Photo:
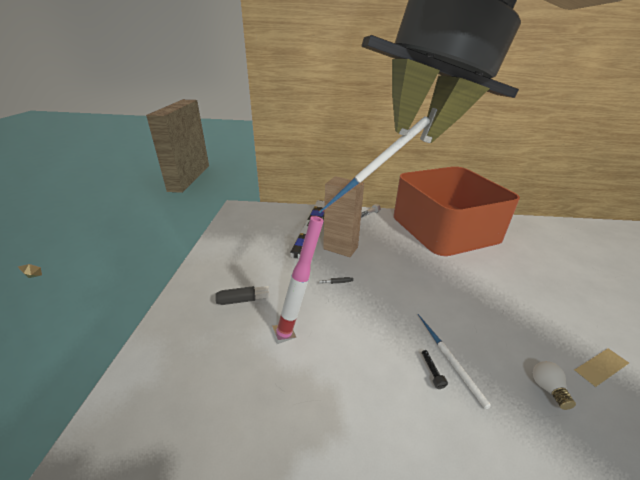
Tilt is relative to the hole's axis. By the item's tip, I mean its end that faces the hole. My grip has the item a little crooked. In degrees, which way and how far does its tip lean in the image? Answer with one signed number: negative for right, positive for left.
32°
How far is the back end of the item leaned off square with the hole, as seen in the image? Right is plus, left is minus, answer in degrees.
32°
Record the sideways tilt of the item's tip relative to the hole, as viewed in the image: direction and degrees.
Left, 32°
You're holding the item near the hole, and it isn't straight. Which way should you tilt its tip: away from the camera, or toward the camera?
away
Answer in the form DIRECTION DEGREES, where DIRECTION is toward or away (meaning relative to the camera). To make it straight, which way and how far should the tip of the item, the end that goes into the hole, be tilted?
away 5
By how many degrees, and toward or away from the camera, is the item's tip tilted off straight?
5 degrees, toward the camera.
